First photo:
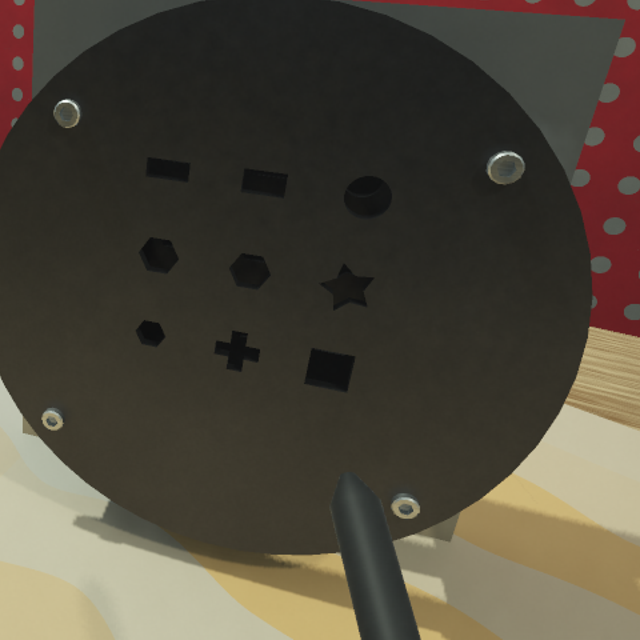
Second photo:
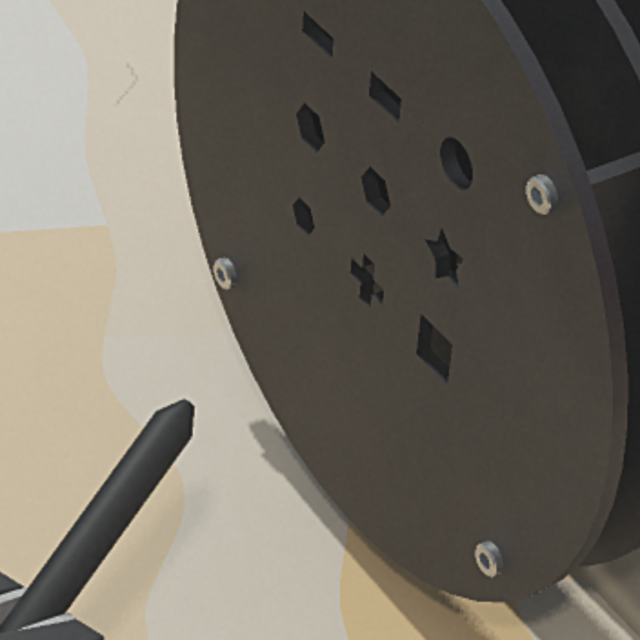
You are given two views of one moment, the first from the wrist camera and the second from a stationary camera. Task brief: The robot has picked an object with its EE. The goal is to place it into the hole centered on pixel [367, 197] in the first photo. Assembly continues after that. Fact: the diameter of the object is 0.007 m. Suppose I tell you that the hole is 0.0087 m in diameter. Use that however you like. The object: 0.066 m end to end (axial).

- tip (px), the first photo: [347, 475]
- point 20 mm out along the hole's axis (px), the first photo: [374, 227]
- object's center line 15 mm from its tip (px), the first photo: [376, 587]
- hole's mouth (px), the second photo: [456, 163]
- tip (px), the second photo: [189, 403]
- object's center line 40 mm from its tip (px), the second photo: [38, 611]
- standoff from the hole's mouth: 47.6 mm
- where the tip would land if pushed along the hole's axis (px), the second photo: [440, 308]
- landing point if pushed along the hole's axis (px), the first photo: [339, 333]

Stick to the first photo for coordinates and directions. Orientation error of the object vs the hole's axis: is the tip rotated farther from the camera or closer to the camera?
closer

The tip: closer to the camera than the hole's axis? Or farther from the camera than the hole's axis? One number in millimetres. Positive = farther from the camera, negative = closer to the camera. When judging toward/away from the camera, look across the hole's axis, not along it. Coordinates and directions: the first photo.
28.3

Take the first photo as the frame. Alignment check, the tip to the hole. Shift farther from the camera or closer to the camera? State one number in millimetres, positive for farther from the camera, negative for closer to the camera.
-28.3

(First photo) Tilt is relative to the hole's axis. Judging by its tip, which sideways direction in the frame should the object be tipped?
Right

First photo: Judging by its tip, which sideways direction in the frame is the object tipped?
Left
